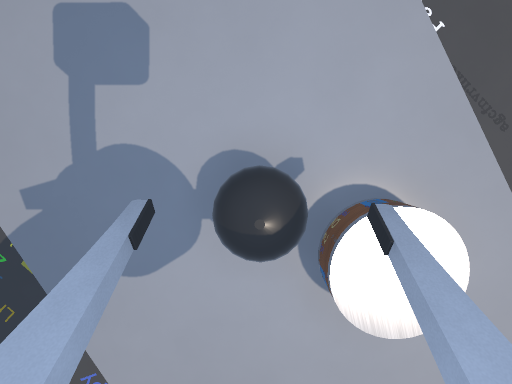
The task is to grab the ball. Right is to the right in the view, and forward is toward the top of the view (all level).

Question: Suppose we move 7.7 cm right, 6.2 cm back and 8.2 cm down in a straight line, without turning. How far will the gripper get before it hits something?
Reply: About 4.3 cm
